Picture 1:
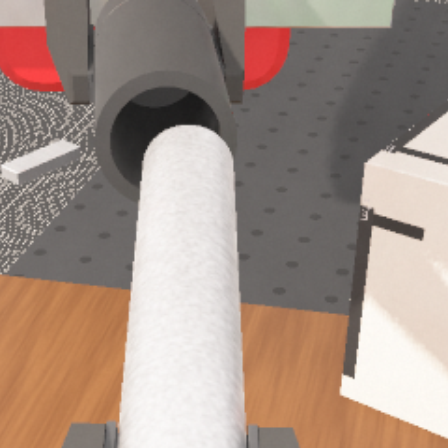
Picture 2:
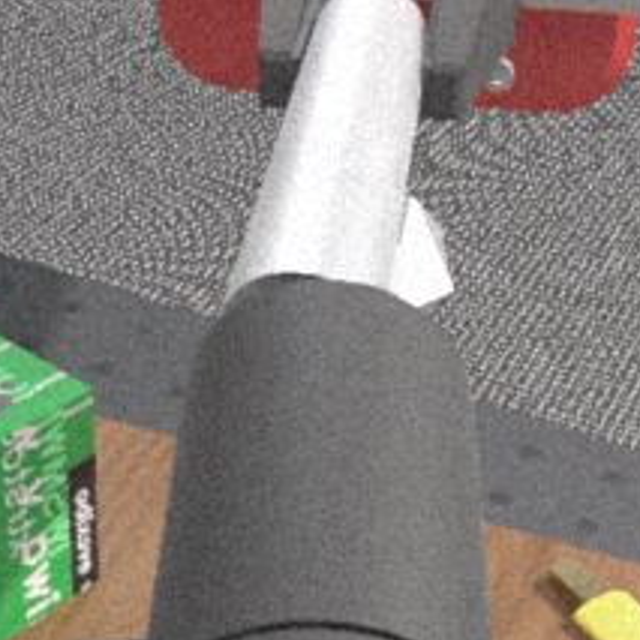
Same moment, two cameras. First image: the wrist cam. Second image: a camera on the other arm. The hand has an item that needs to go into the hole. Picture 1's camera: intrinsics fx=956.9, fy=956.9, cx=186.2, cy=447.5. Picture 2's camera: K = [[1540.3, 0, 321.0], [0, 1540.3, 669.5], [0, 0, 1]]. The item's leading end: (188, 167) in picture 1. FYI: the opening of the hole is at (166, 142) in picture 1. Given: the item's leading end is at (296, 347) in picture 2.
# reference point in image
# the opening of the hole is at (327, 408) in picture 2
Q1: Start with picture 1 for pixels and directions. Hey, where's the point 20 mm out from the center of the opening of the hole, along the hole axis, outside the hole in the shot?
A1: (174, 199)
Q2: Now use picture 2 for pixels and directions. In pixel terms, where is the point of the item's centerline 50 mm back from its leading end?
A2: (350, 125)
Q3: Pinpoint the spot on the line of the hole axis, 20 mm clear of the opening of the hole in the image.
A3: (332, 282)
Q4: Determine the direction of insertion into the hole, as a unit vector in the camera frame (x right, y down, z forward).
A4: [-0.02, 0.69, -0.72]
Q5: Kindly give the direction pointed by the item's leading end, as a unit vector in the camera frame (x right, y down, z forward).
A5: [-0.11, 0.65, -0.76]
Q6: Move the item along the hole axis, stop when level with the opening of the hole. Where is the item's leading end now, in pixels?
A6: (292, 408)
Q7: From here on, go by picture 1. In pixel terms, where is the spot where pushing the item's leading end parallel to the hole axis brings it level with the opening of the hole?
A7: (183, 143)
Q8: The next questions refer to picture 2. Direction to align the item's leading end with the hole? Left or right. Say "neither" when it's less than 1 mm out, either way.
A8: Right
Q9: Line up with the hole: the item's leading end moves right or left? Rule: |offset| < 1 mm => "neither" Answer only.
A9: Right
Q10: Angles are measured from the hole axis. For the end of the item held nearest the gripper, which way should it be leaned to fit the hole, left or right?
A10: left
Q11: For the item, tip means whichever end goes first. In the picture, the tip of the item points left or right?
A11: left
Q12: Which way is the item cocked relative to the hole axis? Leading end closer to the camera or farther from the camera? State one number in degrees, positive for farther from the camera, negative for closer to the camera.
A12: -3
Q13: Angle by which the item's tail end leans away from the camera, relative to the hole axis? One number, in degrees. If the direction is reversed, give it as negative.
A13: 3
